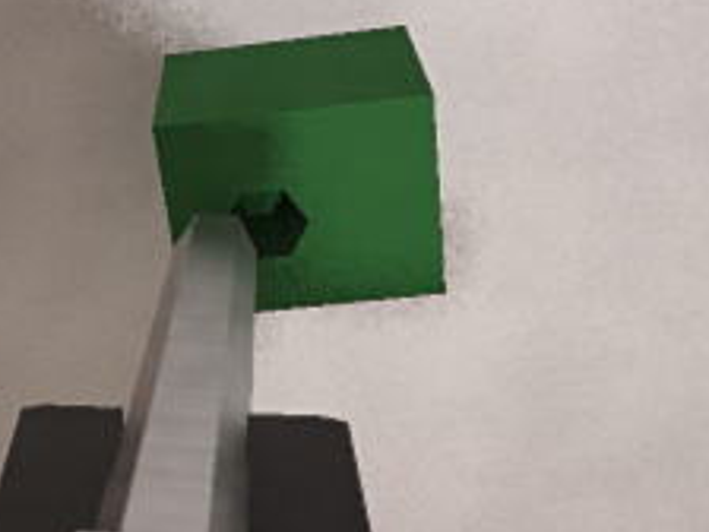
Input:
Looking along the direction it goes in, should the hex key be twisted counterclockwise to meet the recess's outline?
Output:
Yes.

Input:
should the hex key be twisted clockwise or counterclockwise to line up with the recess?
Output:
counterclockwise

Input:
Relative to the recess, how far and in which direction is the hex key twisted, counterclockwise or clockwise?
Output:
It's twisted 11° clockwise.

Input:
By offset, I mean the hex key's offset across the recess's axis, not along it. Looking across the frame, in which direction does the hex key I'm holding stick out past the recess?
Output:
To the left.

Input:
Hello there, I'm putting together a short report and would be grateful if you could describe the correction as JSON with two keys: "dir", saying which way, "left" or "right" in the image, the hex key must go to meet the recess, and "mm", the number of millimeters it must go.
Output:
{"dir": "right", "mm": 5}

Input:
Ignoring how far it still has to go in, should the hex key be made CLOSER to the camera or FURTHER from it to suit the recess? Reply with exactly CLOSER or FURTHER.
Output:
CLOSER

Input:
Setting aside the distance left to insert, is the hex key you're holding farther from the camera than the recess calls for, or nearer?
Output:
Farther

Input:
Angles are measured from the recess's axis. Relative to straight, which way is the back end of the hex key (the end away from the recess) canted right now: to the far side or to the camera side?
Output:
Camera side
